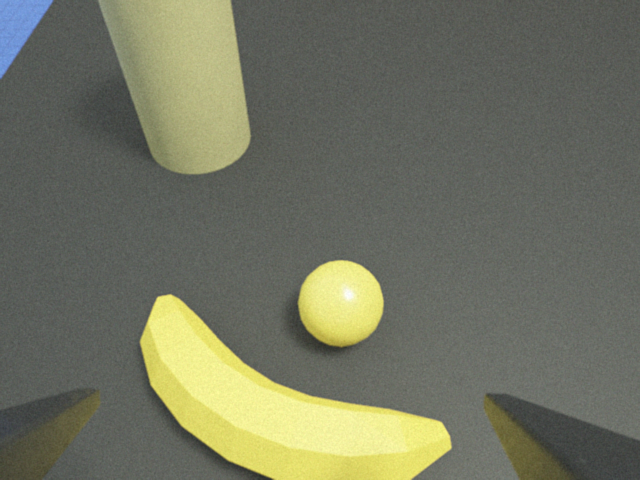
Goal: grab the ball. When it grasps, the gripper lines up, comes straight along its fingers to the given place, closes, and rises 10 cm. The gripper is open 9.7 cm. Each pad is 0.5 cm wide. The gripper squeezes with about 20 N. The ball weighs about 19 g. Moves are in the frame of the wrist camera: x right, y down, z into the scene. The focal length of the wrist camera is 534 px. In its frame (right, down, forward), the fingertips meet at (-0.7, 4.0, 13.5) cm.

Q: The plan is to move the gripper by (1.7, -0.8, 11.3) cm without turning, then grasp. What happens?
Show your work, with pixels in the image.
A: Open fingertips: (237, 307) and (446, 309)
Their height above the table: 2.1 cm
Way in: clear.
The fingers overlap it by 1.6 cm from their tips.
Width at the pads: 3.7 cm
Once gripped, the pads press on it about 15° from head-on.
Weight: about 19 g
Center of mass: (340, 303)
The pads can hold that.
Answer: It's held firmly, and lifts cleanly.
